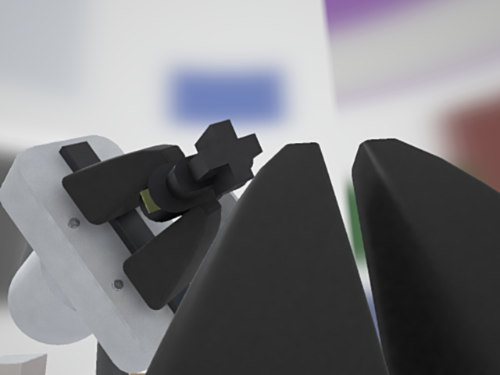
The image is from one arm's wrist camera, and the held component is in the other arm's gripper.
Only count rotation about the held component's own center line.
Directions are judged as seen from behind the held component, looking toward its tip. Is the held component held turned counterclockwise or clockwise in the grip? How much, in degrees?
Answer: Counterclockwise, 11°
